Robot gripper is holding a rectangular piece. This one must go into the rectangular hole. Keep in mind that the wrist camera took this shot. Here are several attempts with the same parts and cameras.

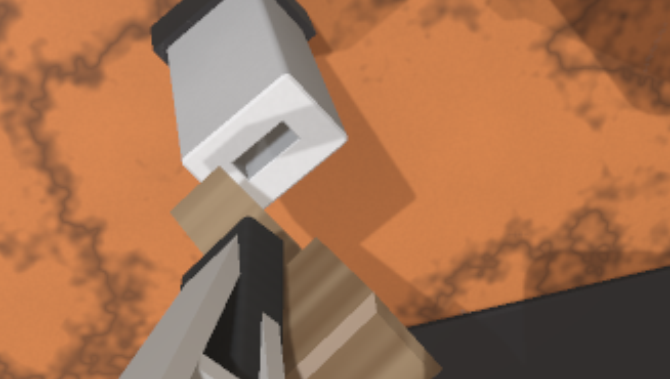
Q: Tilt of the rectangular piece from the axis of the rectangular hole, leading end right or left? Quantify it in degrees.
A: 15 deg left

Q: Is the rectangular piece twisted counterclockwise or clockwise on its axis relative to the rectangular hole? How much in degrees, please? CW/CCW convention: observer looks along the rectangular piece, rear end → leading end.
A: 3 deg clockwise

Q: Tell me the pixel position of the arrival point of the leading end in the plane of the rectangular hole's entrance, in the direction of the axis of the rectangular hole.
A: (196, 160)

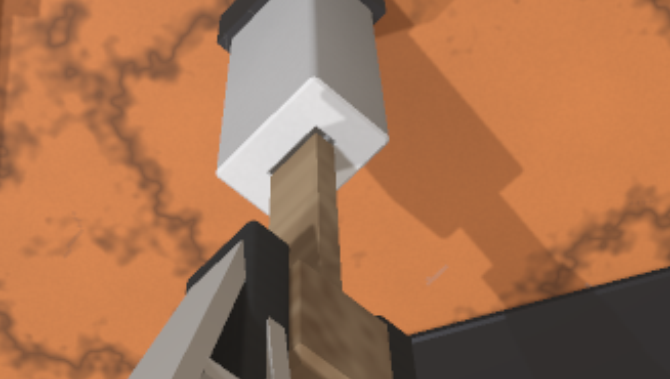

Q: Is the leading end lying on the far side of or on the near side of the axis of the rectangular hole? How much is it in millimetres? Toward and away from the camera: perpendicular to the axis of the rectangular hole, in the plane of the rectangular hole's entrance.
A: 0.0 mm

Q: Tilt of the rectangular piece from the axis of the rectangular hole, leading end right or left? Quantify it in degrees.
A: 0 deg

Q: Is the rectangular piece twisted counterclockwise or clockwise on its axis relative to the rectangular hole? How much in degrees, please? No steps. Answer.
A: 0 deg

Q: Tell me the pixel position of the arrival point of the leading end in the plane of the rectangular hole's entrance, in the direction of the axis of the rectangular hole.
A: (302, 158)

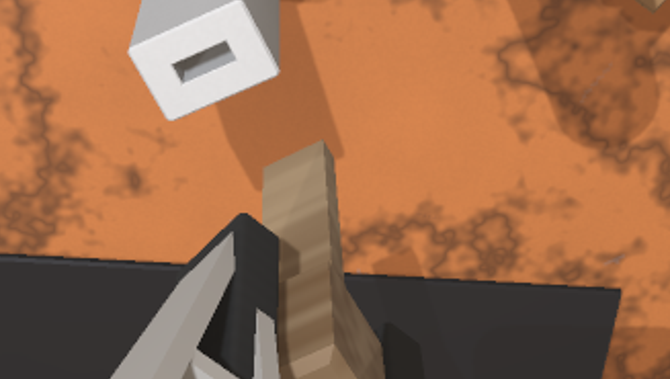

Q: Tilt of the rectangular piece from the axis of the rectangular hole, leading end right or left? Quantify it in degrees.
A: 0 deg

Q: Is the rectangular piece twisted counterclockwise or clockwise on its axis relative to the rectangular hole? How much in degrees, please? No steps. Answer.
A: 3 deg counterclockwise

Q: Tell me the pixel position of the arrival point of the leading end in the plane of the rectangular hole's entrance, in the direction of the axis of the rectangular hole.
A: (295, 63)

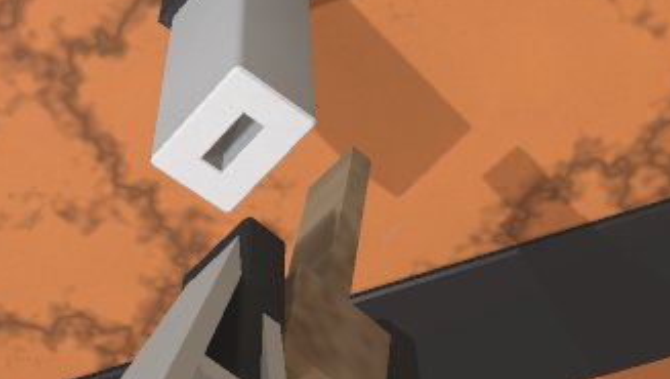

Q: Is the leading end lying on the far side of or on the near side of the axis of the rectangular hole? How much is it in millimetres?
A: 0.9 mm to the far side

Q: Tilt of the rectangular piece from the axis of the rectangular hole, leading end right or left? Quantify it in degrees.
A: 8 deg right

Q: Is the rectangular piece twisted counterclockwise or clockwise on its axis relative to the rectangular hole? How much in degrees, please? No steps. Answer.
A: 1 deg clockwise

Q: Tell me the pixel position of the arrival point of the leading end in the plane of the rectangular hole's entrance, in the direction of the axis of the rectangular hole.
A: (337, 147)

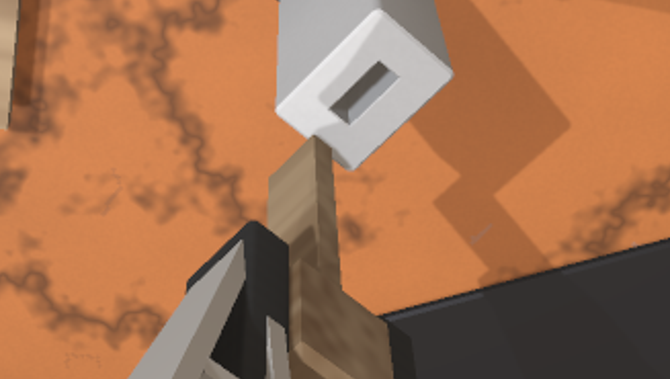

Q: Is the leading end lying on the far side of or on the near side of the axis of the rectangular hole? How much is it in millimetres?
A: 8.2 mm to the far side

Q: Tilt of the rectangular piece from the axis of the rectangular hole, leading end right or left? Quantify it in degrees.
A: 1 deg left

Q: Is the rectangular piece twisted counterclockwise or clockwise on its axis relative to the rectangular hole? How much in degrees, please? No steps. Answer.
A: 0 deg

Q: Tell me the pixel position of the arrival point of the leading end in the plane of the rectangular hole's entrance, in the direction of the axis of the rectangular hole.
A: (299, 158)

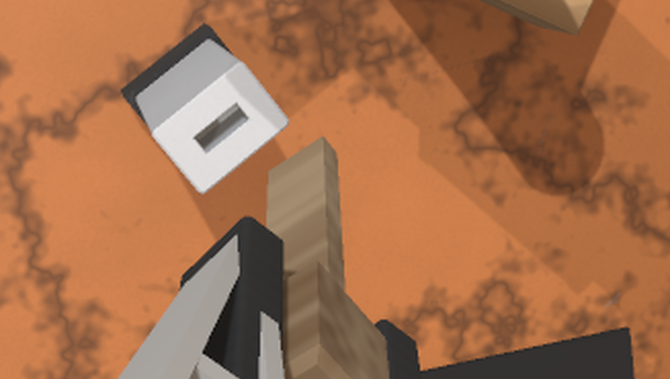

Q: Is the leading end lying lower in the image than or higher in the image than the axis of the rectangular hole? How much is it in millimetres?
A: 3.1 mm higher

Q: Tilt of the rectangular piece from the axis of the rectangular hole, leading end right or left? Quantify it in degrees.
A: 10 deg right

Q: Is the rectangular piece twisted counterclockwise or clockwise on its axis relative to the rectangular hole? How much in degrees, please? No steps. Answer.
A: 0 deg

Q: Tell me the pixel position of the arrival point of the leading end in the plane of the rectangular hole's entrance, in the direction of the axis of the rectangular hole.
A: (246, 108)

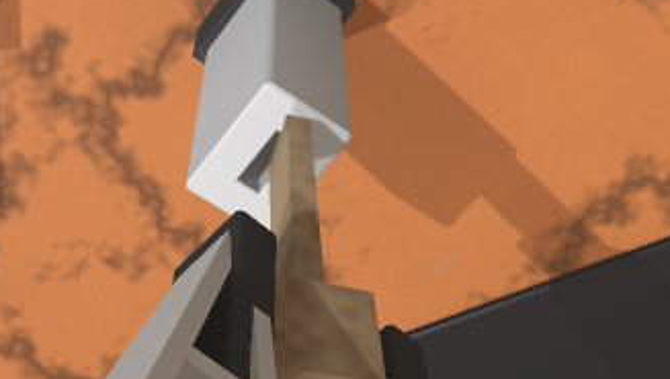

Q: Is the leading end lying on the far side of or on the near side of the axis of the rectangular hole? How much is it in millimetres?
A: 3.7 mm to the near side

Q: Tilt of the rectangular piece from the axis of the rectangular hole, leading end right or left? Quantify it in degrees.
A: 2 deg left

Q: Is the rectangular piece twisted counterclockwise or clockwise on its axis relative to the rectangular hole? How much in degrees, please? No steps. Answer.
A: 21 deg counterclockwise

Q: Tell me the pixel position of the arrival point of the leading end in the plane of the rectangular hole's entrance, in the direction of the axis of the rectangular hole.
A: (289, 136)

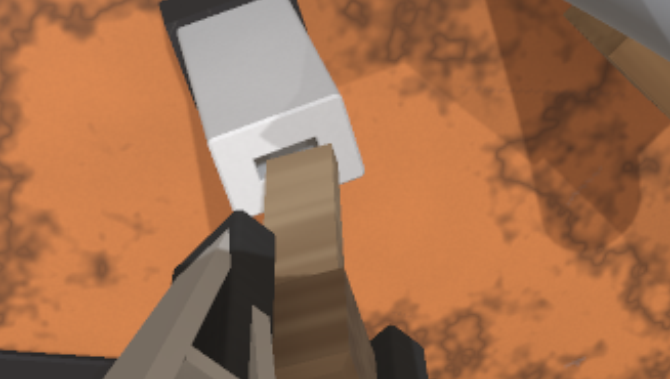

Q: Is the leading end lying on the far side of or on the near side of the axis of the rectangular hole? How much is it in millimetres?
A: 4.4 mm to the near side

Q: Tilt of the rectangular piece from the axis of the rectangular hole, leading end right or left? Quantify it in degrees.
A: 11 deg right

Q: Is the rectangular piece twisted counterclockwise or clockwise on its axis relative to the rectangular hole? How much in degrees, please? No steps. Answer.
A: 0 deg

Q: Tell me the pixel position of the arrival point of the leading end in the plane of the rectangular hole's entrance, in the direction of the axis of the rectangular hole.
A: (287, 127)
